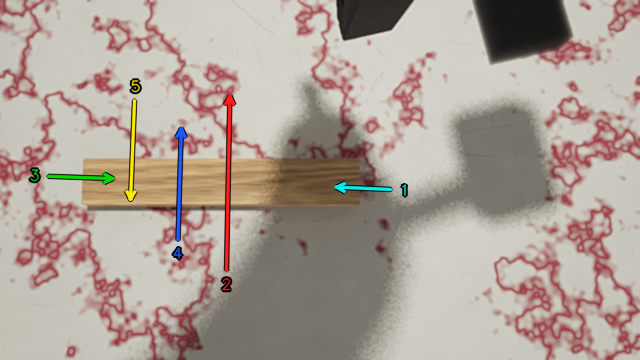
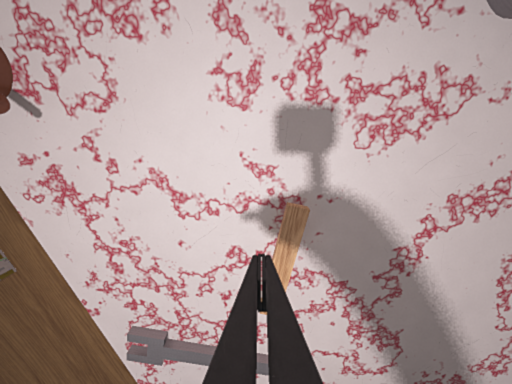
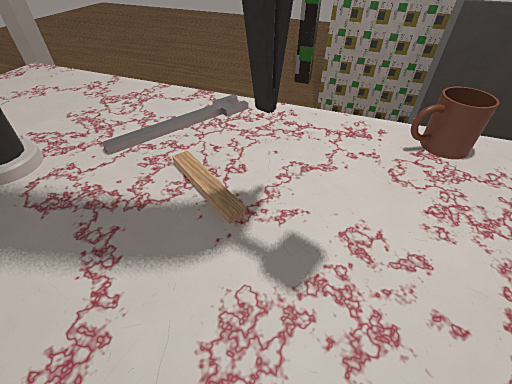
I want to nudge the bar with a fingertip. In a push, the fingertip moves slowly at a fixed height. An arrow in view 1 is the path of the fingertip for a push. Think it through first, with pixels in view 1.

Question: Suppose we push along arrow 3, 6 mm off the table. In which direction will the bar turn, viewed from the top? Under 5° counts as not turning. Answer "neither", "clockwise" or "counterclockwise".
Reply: Center of mass: (222, 182)
Path: (48, 176) to (112, 178)
The line of the push goes through the center of mass.
That leaves almost no lever to turn it.
Answer: neither
